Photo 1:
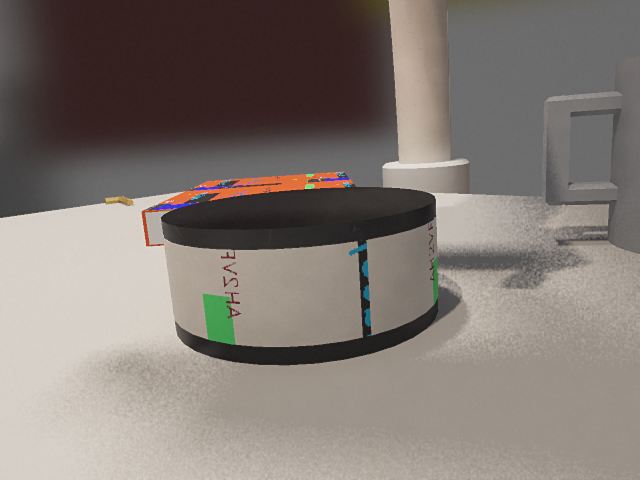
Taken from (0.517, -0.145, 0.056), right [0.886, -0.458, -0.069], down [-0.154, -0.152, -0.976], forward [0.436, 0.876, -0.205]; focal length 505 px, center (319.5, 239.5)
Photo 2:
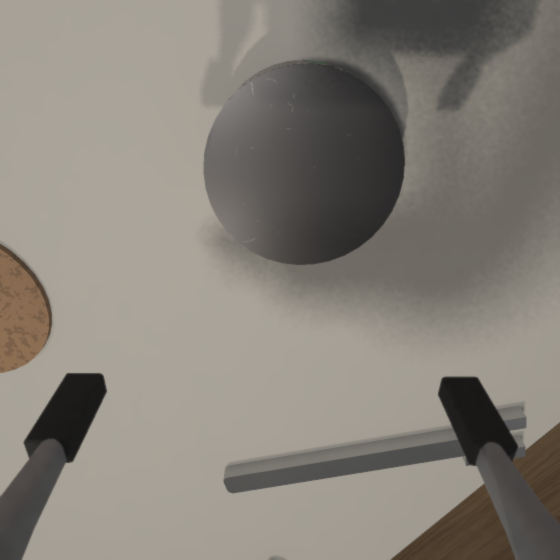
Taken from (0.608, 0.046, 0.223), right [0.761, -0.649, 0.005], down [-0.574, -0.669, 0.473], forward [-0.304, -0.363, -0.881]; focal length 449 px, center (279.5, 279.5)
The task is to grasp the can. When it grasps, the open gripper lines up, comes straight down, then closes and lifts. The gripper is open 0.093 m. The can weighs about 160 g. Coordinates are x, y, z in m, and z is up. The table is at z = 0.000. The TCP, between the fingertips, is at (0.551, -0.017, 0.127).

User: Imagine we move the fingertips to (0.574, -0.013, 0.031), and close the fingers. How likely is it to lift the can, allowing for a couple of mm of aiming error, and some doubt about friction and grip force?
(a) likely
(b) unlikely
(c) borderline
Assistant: a

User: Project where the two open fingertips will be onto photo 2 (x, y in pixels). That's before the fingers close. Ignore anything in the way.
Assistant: (202, 206) and (410, 209)

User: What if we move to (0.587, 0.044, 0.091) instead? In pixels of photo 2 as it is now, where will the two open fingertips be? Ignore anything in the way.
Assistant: (57, 99) and (396, 105)

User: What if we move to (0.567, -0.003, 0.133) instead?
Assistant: (91, 332) and (471, 336)

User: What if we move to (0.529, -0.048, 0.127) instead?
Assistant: (136, 473) and (427, 475)

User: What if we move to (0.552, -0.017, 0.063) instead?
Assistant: (159, 276) and (390, 279)

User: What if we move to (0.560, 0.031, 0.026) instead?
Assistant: (108, 149) and (323, 153)

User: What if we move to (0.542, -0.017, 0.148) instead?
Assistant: (50, 462) and (433, 465)

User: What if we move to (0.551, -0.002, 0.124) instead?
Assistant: (66, 342) and (407, 346)

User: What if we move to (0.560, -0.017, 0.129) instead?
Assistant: (122, 372) and (469, 376)
